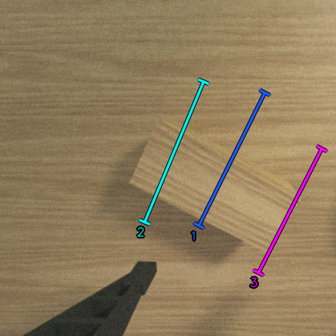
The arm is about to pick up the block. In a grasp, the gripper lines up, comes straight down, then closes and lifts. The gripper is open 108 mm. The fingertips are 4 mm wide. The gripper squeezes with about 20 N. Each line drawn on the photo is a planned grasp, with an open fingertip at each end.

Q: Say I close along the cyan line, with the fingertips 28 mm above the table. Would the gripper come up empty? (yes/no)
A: no
